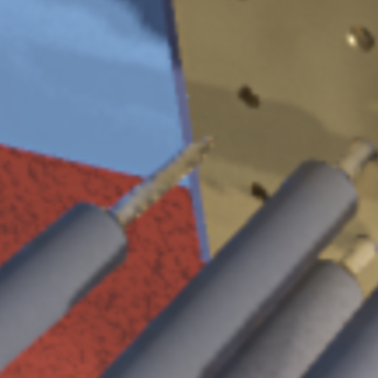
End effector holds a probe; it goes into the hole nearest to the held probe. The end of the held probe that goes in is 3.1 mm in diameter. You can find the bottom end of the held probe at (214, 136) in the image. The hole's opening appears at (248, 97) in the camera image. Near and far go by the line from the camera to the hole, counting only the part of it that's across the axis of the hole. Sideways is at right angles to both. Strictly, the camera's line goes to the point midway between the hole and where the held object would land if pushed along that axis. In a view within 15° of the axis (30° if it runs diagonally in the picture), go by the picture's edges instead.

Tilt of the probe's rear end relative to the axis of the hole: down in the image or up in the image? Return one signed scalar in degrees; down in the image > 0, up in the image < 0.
-3

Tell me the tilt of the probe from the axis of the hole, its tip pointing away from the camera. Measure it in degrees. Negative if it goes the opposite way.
5

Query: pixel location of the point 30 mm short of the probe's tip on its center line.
(64, 262)

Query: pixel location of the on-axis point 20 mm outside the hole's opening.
(155, 187)

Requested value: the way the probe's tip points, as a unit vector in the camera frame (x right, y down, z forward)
[0.53, -0.46, 0.71]

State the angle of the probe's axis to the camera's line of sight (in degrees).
53°

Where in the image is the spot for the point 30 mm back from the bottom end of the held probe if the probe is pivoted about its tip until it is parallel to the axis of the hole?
(67, 280)

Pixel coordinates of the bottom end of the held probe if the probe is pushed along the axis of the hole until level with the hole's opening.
(243, 107)
